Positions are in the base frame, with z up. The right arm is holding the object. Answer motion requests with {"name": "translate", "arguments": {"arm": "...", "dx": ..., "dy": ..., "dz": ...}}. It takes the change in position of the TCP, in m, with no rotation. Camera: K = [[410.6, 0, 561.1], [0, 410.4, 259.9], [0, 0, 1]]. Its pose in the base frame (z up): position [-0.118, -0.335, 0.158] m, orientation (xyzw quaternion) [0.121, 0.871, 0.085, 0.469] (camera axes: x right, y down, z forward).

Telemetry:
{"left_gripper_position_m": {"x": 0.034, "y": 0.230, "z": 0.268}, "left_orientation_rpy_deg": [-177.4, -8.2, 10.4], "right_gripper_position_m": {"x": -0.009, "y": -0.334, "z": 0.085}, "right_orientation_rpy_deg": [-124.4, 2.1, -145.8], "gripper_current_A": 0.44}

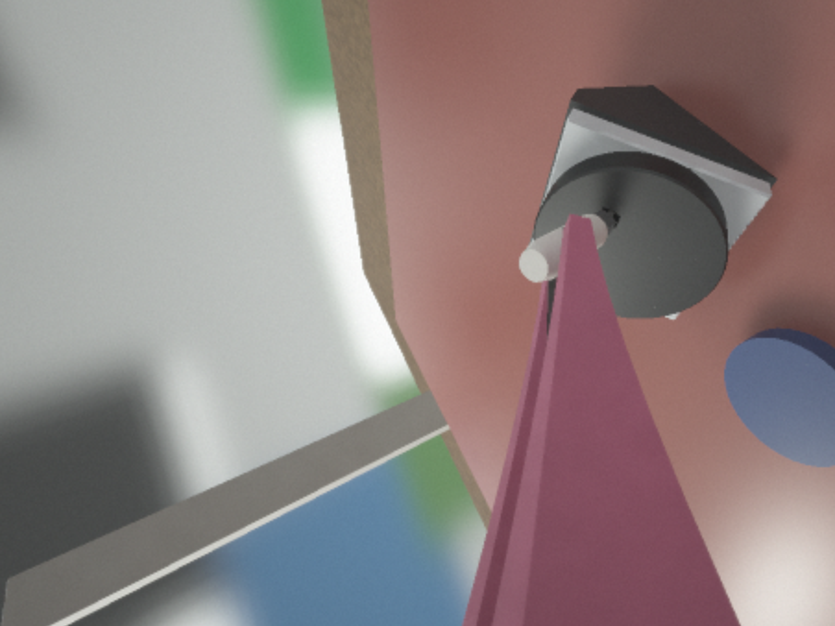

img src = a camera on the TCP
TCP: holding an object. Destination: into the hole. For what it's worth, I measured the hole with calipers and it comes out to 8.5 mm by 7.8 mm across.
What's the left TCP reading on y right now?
0.230 m
